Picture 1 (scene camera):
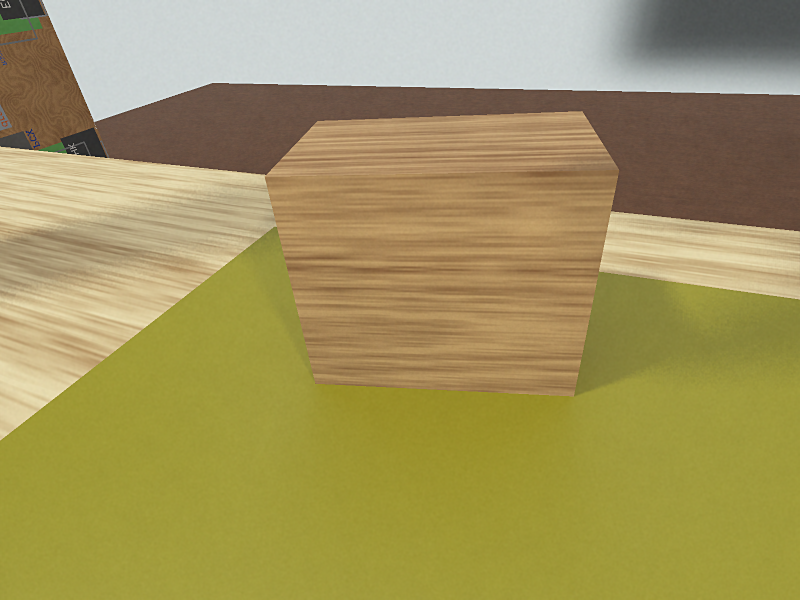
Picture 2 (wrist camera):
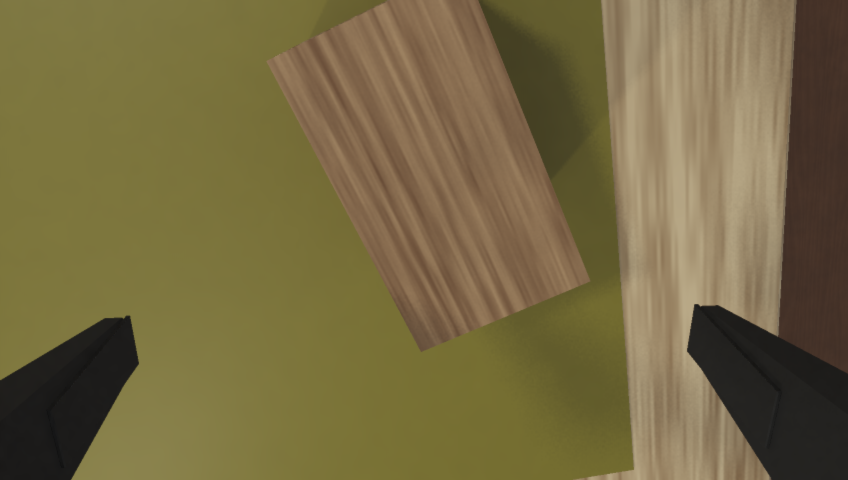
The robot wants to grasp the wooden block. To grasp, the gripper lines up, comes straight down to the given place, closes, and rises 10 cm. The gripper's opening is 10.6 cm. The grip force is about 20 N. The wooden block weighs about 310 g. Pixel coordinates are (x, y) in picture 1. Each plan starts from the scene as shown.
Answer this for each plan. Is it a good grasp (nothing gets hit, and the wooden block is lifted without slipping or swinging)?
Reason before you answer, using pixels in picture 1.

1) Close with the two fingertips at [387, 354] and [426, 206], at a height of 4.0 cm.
Way in: clear.
The fingers overlap it by 4.8 cm from their tips.
Width at the pads: 5.8 cm
Once gripped, the pads press on it head-on.
Weight: about 310 g
Center of mass: [441, 254], 1.2 cm horizontally from the middle of where it's gripped
The pads can hold that.
Answer: Yes.

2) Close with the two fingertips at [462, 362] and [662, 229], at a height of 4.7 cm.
Way in: clear.
The fingers overlap it by 4.0 cm from their tips.
They meet a corner or a slope.
That's too steep for friction to hold.
Answer: No.

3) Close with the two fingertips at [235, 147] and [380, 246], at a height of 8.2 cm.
Way in: clear.
The fingers overlap it by 0.6 cm from their tips.
They meet a corner or a slope.
That's too steep for friction to hold.
Answer: No.

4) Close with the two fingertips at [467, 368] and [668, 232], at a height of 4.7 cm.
Way in: clear.
The fingers overlap it by 4.0 cm from their tips.
They meet a corner or a slope.
That's too steep for friction to hold.
Answer: No.

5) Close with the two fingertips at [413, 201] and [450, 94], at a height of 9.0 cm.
Way in: clear.
Between the pads: nothing. They close 0.3 cm short of it.
Answer: No.

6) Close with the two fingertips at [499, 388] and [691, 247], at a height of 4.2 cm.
Way in: clear.
The fingers overlap it by 4.5 cm from their tips.
They meet a corner or a slope.
That's too steep for friction to hold.
Answer: No.
